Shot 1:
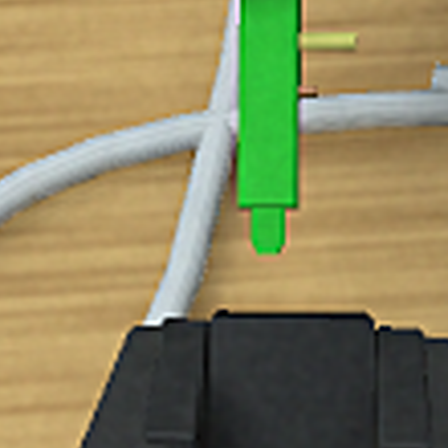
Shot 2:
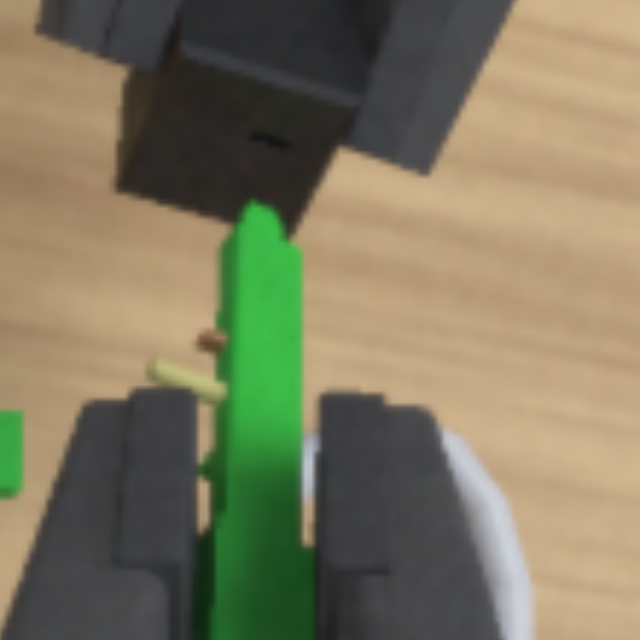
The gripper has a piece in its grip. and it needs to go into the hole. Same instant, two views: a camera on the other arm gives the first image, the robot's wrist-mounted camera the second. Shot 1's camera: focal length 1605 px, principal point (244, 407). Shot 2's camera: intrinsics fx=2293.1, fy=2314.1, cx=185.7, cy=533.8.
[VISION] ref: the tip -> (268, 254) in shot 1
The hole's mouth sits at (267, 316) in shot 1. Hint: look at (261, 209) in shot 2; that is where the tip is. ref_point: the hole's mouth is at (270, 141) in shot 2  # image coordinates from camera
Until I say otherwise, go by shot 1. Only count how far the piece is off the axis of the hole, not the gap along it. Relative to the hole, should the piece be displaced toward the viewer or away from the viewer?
Toward the viewer
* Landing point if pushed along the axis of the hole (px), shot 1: (267, 317)
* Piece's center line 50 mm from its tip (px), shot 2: (252, 627)
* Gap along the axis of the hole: 7.6 mm
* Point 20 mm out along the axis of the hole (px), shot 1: (269, 150)
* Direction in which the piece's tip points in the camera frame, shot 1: [-0.01, 1.00, -0.03]
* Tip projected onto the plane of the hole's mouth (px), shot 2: (263, 156)

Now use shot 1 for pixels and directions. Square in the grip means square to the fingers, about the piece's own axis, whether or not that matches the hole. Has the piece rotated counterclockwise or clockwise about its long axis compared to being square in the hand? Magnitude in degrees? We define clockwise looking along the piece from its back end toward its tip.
Unclear from this view: somewhere between 44° clockwise and 5° clockwise. I'd look again from closer, or from another side.

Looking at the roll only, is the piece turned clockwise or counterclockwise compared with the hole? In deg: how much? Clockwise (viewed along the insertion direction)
Hard to tell from this view: somewhere between 41° clockwise and 2° clockwise. A closer look or another angle would help.

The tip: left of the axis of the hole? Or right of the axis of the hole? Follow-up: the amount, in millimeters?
0.0 mm

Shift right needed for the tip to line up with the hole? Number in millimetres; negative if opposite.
0.0
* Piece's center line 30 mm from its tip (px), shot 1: (270, 9)
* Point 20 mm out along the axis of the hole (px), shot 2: (267, 286)

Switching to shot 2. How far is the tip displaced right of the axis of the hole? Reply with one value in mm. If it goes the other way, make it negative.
-0.7
